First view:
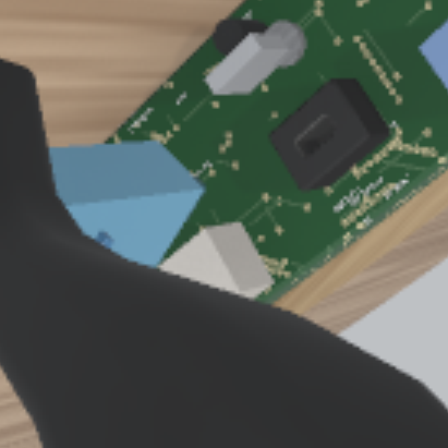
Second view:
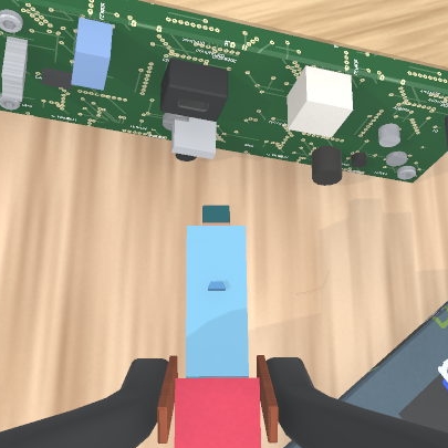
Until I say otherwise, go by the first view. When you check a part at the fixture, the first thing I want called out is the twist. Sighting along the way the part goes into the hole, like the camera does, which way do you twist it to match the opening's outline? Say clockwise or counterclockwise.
clockwise
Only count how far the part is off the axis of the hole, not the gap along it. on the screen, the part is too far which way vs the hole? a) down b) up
a
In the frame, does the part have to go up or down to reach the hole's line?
It has to go up in the frame.
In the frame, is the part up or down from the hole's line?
It's down from the line in the frame.
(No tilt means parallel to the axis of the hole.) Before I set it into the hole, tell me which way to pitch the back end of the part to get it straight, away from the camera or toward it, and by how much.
Toward the camera by 2.1°
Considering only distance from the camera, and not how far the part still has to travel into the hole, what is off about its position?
It is too far from the camera
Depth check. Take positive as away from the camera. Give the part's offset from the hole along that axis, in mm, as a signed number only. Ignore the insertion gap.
+1.6
